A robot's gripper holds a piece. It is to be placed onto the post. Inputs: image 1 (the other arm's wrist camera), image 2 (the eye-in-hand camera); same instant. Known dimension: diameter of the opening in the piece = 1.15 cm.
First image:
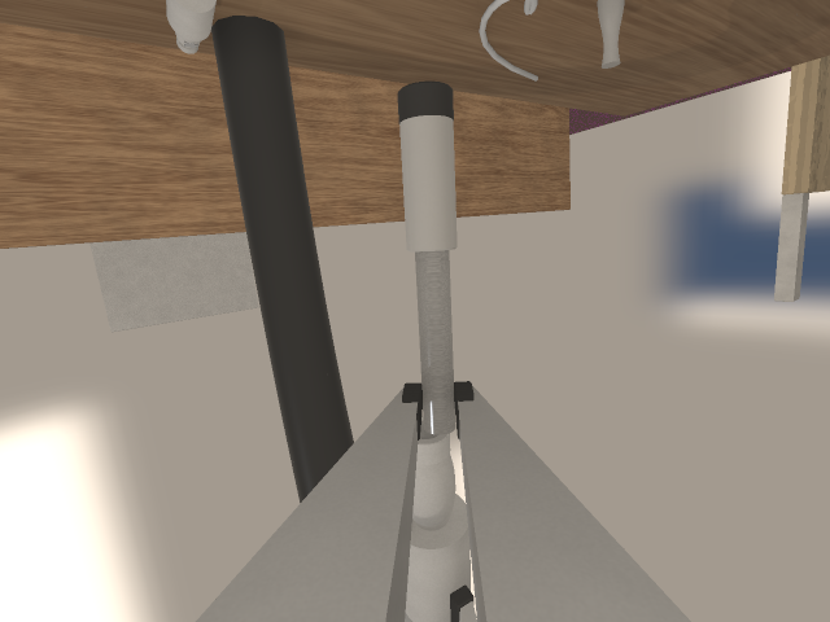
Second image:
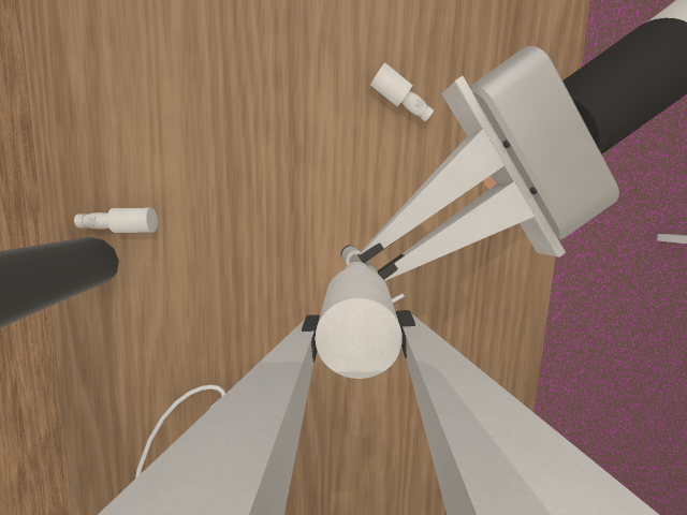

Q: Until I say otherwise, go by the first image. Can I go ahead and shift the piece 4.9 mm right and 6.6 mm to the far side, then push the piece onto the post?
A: Not yet. That move goes the wrong way. Tilt the piece's back end 9° to the near side, pivoting on its leading end. Shift the piece 4.9 mm right and 6.6 mm to the near side. Then slide it straight on.

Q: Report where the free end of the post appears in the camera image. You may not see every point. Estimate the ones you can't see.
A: (439,427)

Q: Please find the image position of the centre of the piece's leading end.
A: (426,429)

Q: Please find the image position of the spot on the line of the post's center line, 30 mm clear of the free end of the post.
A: (443,502)

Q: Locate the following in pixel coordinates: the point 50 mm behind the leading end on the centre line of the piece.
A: (432,530)

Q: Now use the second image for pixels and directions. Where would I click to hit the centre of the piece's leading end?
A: (357,275)

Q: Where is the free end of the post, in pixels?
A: (369,274)

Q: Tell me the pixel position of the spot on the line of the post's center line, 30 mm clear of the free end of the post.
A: (378,284)

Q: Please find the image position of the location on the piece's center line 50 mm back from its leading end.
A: (357,303)

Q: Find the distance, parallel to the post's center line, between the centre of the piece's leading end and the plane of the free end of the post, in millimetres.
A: 4.1 mm

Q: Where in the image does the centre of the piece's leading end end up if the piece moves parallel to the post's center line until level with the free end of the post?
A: (356,274)

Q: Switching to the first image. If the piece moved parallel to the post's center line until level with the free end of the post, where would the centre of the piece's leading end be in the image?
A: (425,419)

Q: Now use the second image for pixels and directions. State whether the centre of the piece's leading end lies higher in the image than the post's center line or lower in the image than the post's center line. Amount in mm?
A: Higher, 0.5 mm
